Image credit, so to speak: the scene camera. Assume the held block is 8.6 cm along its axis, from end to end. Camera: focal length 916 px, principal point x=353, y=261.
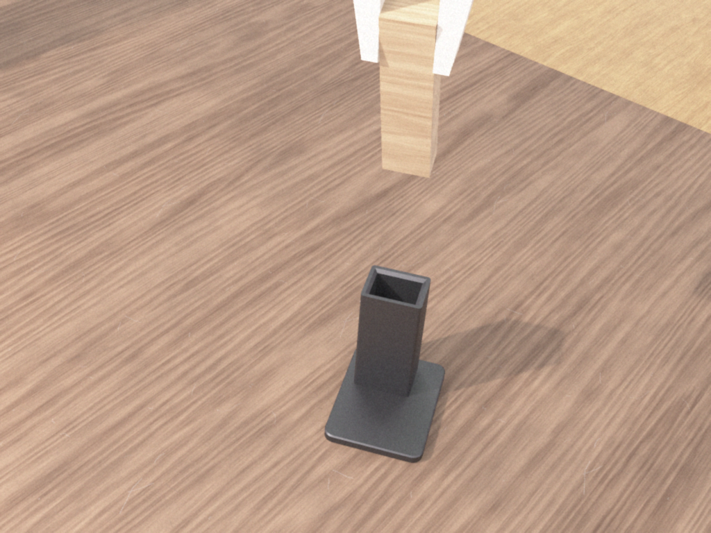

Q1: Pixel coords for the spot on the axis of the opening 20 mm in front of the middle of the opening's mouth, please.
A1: x=399, y=255
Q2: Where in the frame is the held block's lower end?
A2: x=409, y=160
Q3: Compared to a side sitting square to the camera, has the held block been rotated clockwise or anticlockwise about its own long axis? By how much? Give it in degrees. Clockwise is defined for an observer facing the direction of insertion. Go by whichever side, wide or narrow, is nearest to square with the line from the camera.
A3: Clockwise, 13 degrees
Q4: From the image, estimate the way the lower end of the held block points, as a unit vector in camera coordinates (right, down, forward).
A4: [0.04, 0.54, 0.84]
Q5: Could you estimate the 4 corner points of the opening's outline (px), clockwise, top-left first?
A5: x=377, y=270, x=423, y=280, x=415, y=302, x=368, y=291
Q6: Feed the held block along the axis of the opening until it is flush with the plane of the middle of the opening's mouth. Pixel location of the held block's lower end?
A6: x=395, y=286
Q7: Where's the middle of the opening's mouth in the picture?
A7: x=396, y=286
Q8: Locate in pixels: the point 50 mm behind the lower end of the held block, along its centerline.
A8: x=410, y=79
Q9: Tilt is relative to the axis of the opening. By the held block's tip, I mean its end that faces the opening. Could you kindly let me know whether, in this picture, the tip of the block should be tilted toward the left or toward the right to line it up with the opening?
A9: The tip should be tilted toward the left.
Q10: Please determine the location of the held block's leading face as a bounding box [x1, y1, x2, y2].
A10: [382, 144, 436, 177]
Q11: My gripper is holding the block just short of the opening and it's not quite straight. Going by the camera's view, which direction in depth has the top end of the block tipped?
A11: Toward the camera
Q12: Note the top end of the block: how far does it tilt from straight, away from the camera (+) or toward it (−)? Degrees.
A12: -17°
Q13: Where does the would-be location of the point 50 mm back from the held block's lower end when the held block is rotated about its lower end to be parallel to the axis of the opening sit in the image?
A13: x=421, y=56
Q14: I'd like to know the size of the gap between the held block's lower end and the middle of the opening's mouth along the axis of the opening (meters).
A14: 0.0743 m
